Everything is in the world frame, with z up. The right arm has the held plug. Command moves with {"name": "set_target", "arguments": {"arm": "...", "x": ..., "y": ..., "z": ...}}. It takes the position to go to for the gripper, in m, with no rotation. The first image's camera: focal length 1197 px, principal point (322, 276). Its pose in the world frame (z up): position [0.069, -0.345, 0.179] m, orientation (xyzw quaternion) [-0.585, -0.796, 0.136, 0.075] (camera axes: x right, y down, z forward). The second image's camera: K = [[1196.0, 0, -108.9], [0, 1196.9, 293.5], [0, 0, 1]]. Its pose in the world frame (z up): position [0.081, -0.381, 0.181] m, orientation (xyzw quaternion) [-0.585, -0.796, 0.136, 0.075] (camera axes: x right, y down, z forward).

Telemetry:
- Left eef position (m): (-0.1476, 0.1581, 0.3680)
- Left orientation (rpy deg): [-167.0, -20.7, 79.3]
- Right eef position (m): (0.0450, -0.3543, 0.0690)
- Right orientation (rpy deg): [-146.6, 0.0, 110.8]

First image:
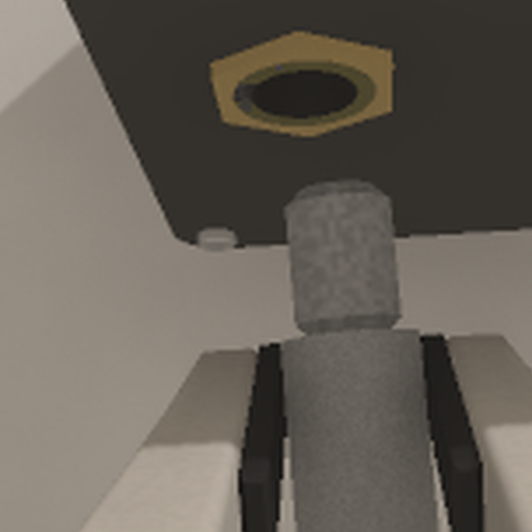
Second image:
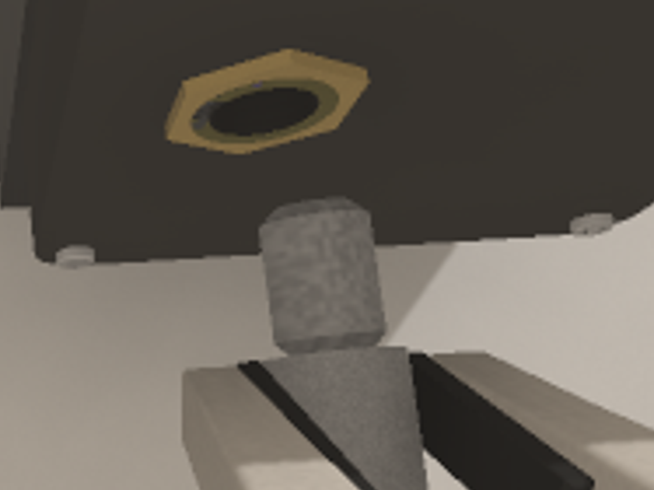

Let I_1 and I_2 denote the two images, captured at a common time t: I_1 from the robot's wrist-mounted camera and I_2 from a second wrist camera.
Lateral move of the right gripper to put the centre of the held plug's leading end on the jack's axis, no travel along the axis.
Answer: {"name": "set_target", "arguments": {"arm": "right", "x": 0.0459, "y": -0.3567, "z": 0.0676}}
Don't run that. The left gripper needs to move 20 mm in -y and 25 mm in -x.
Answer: {"name": "set_target", "arguments": {"arm": "left", "x": -0.1726, "y": 0.1381, "z": 0.3680}}
